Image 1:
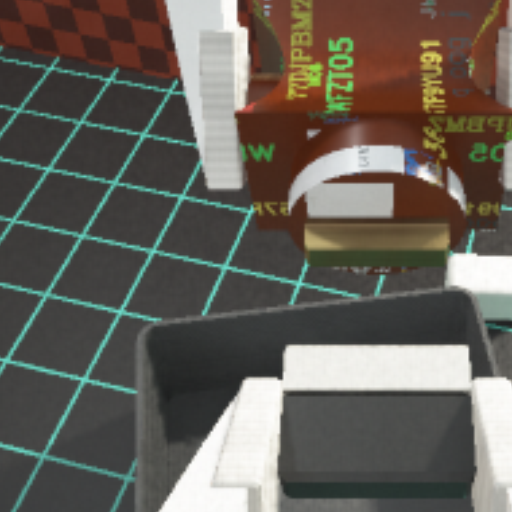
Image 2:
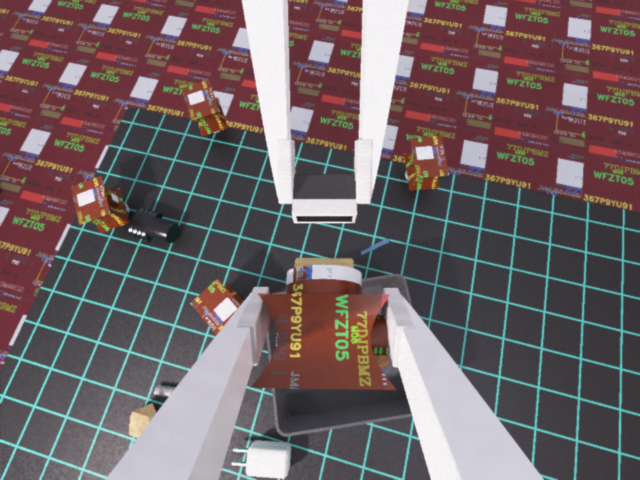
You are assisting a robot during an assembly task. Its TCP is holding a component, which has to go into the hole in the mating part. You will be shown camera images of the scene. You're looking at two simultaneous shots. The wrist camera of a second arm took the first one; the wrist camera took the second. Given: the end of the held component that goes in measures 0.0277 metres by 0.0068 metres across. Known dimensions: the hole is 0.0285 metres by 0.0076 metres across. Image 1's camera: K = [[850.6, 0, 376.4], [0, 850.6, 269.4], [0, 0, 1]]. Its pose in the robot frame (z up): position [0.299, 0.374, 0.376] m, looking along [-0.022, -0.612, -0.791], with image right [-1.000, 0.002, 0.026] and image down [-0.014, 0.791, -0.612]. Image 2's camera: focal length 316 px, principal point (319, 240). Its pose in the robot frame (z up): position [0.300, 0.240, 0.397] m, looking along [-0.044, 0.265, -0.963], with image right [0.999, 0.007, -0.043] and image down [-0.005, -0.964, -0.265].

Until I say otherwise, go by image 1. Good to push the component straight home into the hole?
Yes. It's lined up and straight, so guide it straight in.

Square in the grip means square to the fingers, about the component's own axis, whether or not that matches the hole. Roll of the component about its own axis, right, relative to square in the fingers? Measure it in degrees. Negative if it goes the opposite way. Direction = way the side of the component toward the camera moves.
0
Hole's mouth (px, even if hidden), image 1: (376, 359)
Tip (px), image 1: (376, 258)
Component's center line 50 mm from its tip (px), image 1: (376, 72)
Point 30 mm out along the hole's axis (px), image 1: (376, 223)
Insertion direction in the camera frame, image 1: [0.00, 0.84, -0.54]
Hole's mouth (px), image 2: (324, 219)
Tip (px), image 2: (324, 260)
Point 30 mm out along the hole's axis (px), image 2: (324, 276)
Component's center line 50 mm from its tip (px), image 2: (323, 372)
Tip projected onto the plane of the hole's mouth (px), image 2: (324, 219)
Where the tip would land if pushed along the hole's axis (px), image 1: (376, 359)
